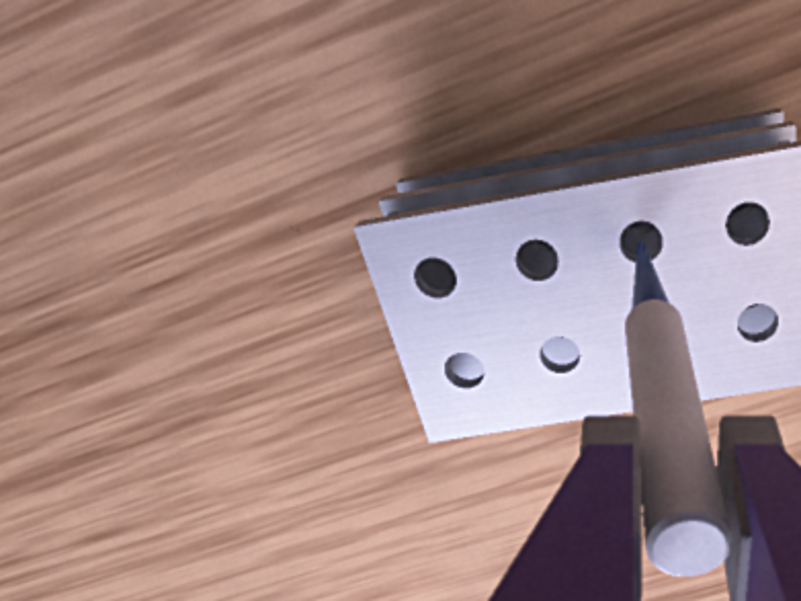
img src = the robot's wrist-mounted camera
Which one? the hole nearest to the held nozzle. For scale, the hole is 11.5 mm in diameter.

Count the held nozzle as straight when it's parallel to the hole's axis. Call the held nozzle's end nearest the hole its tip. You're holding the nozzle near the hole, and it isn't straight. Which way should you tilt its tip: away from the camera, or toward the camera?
away
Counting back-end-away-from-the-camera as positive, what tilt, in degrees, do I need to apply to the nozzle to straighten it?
-3.5 degrees
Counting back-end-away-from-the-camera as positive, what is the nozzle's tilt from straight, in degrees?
3.5 degrees
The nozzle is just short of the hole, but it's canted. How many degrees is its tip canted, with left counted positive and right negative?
+2.6°
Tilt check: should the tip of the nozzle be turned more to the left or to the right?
right
